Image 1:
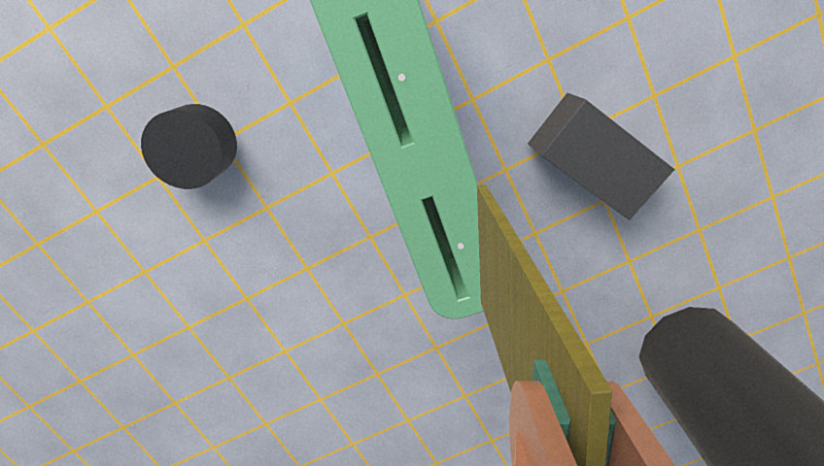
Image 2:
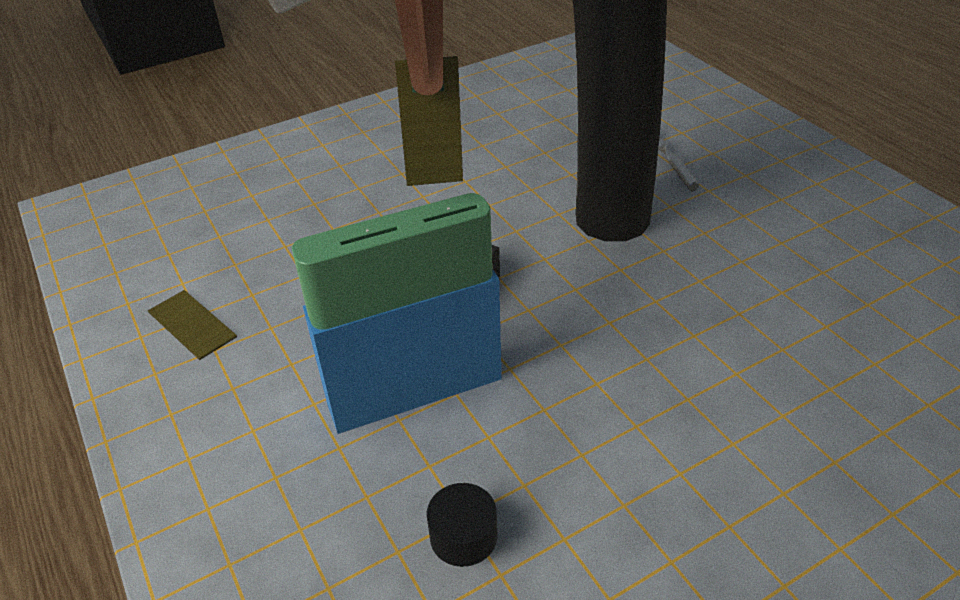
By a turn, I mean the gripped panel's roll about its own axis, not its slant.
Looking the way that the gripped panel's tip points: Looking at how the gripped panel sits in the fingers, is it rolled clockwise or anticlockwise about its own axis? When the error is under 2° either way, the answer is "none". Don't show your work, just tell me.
Anticlockwise
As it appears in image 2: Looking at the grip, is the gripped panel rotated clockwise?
No
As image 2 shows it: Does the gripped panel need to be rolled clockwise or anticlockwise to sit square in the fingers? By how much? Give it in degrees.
4° clockwise
